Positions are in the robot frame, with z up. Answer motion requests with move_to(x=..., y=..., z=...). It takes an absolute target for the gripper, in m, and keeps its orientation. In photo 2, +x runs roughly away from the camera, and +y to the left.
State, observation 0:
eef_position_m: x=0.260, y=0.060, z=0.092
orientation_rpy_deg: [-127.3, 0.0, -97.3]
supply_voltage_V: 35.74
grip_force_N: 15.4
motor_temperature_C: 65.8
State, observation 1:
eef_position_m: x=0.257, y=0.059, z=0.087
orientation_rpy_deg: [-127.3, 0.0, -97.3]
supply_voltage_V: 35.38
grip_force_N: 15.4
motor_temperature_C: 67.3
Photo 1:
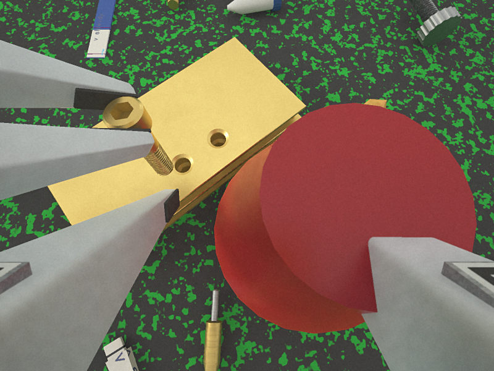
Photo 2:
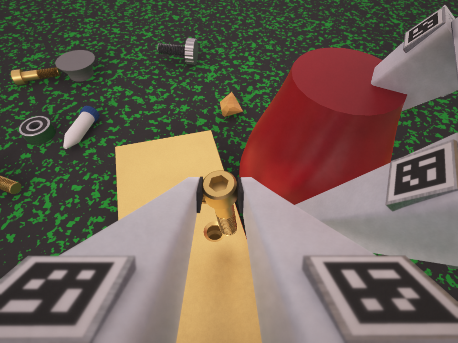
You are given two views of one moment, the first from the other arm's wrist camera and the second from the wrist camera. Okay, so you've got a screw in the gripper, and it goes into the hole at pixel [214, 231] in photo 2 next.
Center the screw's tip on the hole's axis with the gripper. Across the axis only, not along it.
move_to(x=0.266, y=0.066, z=0.087)
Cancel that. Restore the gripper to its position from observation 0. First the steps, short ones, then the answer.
Now at x=0.257, y=0.059, z=0.087
Move by x=0.003, y=0.001, z=0.005
x: 0.257 + 0.003 = 0.260
y: 0.059 + 0.001 = 0.060
z: 0.087 + 0.005 = 0.092
Answer: move_to(x=0.260, y=0.060, z=0.092)
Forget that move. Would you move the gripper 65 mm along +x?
move_to(x=0.322, y=0.059, z=0.087)
